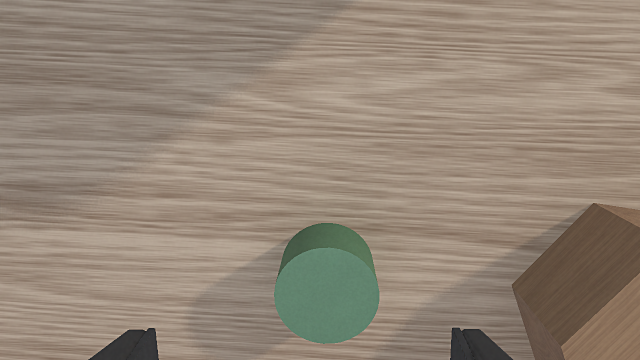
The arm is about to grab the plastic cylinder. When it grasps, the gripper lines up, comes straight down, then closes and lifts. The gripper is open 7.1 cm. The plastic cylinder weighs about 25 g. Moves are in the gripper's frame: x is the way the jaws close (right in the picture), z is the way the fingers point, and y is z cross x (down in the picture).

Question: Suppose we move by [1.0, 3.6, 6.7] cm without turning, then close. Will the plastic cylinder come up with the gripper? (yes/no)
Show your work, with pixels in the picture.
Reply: Open fingertips: [250, 330] and [429, 330]
Their height above the table: 0.9 cm
Way in: clear.
The fingers overlap it by 1.7 cm from their tips.
They only catch its edge, so the first finger pushes it aside.
Answer: no

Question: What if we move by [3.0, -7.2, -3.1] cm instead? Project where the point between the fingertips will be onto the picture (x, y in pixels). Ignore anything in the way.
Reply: [486, 21]

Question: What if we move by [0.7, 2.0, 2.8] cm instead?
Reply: [331, 350]

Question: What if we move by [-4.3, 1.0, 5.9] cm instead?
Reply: [198, 279]
